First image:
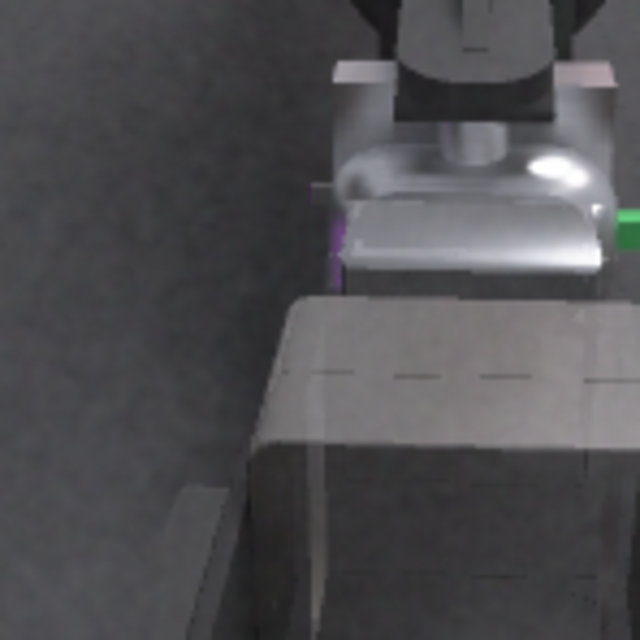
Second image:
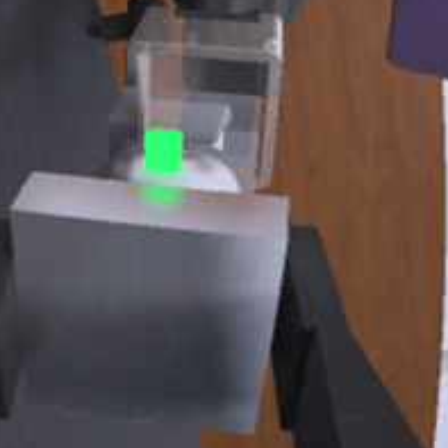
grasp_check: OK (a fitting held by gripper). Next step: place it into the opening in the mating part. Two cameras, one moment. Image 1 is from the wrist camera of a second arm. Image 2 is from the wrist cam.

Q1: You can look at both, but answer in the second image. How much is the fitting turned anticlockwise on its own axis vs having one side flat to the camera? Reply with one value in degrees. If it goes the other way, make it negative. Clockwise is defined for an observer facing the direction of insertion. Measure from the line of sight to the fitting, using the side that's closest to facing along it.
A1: +10
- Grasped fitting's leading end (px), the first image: (468, 381)
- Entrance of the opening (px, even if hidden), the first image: (466, 455)
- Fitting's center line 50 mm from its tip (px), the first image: (472, 196)
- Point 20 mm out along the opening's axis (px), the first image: (468, 353)
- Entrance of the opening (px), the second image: (200, 118)
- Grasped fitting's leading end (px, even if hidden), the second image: (191, 149)
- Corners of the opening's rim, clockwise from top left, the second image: (139, 55), (266, 64), (256, 177), (138, 166)
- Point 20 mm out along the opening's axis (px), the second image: (188, 163)
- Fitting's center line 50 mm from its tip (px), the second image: (146, 316)
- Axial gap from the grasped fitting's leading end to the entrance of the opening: 14 mm
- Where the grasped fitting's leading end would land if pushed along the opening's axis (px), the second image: (199, 117)
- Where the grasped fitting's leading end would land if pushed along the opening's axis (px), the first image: (466, 457)
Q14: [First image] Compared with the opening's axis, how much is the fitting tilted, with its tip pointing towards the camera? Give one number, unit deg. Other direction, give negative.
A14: 0
